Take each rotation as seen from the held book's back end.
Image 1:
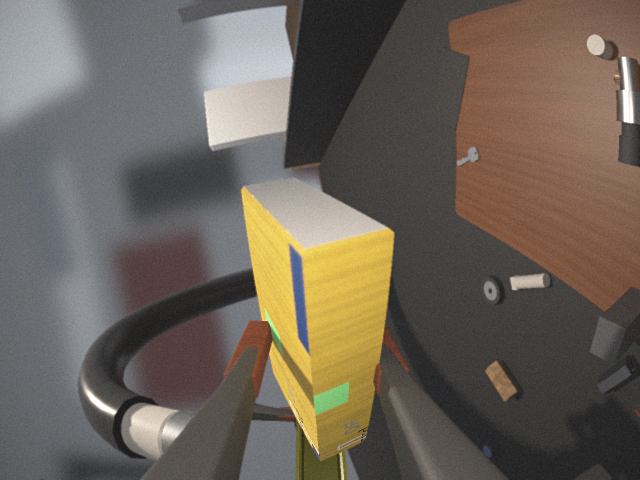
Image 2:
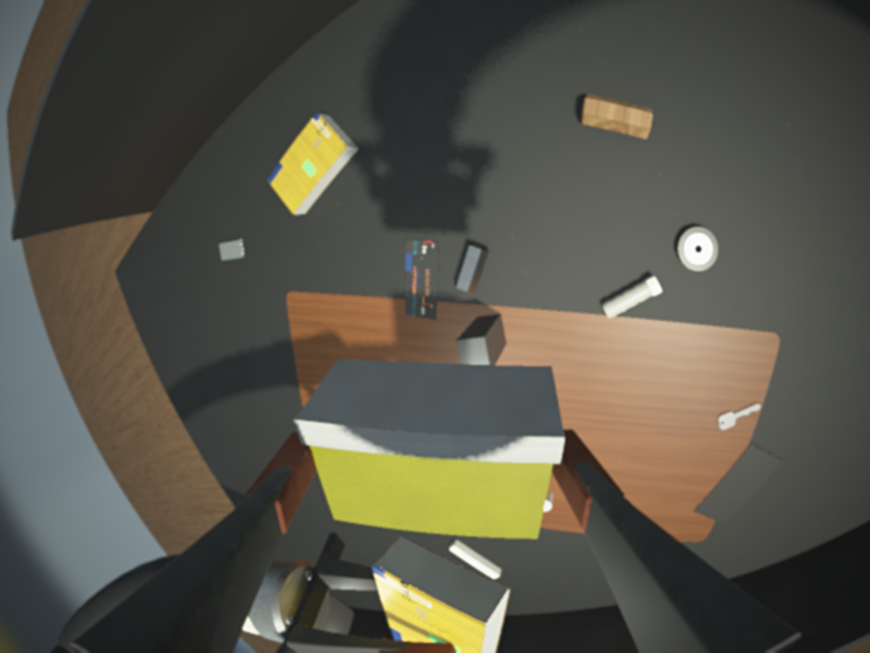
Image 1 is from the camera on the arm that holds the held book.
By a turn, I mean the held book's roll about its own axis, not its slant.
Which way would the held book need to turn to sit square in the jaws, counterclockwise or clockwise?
Clockwise
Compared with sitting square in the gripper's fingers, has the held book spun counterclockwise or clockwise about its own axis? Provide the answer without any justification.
Counterclockwise
